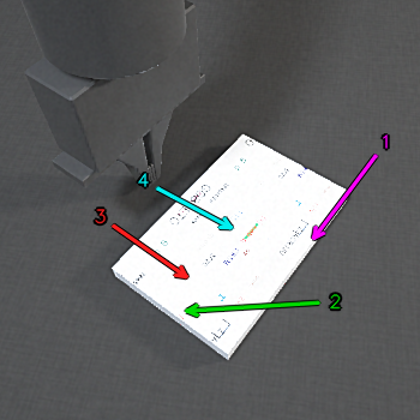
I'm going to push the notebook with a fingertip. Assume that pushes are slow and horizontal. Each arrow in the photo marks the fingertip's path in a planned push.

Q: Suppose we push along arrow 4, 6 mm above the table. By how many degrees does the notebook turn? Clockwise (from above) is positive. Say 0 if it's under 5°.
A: 0
